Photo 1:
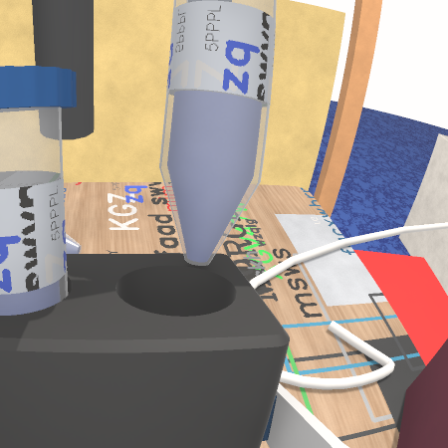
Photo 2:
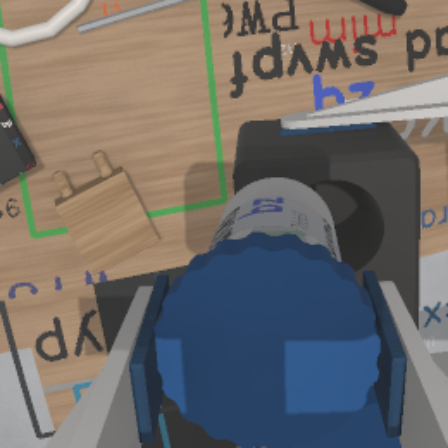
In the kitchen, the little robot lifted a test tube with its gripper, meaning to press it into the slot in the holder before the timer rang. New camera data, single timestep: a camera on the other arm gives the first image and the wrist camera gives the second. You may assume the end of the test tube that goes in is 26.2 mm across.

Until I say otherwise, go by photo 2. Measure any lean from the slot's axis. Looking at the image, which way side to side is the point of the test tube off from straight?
Right
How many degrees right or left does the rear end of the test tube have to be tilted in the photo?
2° right.
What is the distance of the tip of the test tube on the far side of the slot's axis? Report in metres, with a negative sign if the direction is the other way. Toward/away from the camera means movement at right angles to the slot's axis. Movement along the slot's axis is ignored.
-0.0093
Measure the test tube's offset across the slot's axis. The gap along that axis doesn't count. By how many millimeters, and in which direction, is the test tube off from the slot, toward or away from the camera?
9.3 mm toward the camera
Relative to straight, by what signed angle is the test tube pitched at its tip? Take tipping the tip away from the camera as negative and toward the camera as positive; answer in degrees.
-6°
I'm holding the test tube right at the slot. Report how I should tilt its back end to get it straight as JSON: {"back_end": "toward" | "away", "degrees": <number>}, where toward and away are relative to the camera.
{"back_end": "away", "degrees": 6}
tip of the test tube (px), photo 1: [197, 261]
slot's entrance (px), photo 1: [176, 287]
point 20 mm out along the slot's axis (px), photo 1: [180, 203]
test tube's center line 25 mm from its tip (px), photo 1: [210, 168]
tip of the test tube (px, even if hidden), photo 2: [279, 208]
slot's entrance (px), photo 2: [332, 230]
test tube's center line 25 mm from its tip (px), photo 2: [276, 235]
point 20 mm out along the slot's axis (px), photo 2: [340, 260]
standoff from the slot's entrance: 0.0012 m
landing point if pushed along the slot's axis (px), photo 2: [279, 207]
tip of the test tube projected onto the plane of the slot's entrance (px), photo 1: [196, 265]
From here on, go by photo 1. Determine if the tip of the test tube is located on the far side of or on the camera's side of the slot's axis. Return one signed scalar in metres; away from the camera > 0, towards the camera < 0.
+0.0150
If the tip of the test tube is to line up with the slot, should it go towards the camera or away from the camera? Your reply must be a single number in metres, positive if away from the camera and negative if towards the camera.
-0.0150
